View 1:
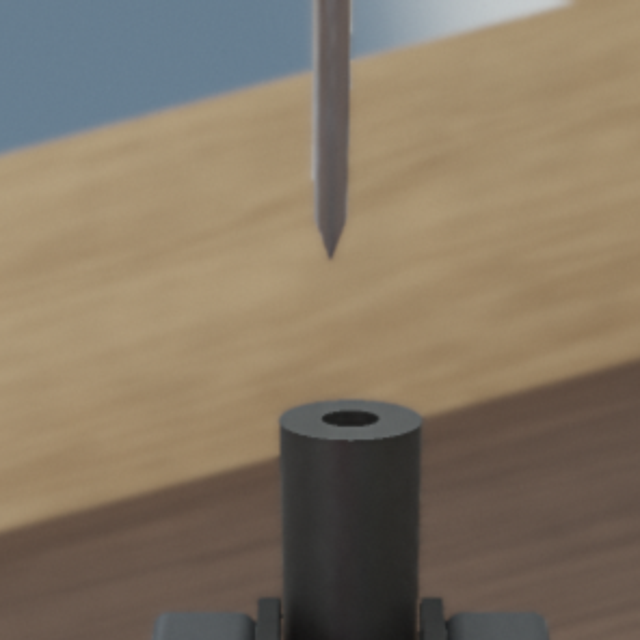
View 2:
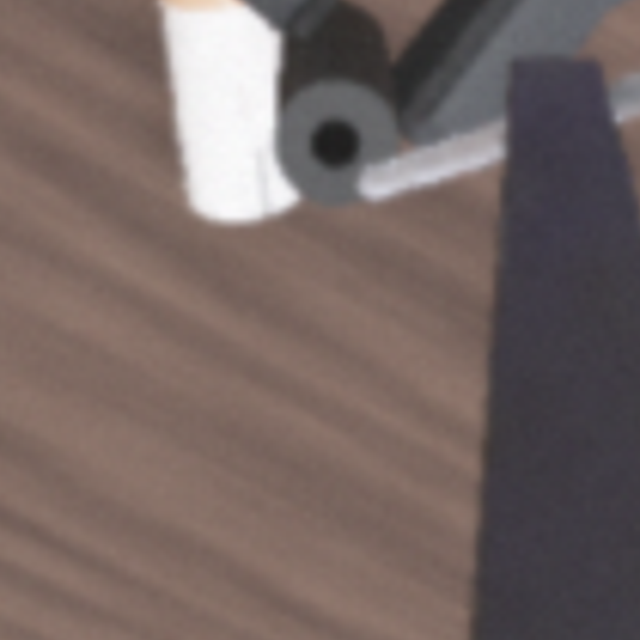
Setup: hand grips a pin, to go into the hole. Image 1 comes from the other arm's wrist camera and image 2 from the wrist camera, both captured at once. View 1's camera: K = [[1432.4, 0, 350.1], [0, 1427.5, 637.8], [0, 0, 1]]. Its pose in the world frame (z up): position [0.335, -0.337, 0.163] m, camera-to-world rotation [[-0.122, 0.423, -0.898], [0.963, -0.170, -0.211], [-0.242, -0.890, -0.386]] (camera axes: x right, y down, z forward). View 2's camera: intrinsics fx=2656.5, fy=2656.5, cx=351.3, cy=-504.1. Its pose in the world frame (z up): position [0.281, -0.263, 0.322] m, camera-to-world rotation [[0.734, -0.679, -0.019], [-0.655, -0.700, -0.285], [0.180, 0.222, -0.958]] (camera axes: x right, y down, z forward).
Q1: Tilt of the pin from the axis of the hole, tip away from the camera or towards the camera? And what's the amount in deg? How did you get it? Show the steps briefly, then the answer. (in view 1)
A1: If it were straight, the pin would be seen about 80° from end-on
It's seen about 51° from end-on
Its tail end leans 80 - 51 = 29° towards the camera, so its tip points away from the camera
=> 29° away
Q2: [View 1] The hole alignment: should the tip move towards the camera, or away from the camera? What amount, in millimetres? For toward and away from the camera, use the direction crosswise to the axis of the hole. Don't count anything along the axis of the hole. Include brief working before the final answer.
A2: View 1: tip at (330, 259), hole at (350, 418)
View 2: tip at (359, 187), hole at (335, 143)
Let g be the gap along the axis, d the offset away from view 1's camera, and s the offset to the right in view 1
s ≈ -1.3 mm
In view 1 it looks 10.0 mm out along the axis: 0.96 g + 0.28 d = 10.0
In view 2 it looks 1.6 mm across the axis (right is positive): -0.66 d - 0.75 s = 1.6
Solving: g = 10.7 mm, d = -0.9 mm
=> 0.9 mm away
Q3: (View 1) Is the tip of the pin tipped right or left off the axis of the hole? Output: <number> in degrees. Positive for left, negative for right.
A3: 1
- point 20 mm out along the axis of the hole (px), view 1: (350, 102)
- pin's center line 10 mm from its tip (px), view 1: (331, 119)
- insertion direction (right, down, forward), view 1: [0.00, 0.90, 0.43]
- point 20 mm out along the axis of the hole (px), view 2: (338, 227)
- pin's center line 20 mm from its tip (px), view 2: (454, 155)
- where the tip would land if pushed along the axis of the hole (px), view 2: (357, 144)
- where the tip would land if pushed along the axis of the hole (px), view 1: (331, 423)
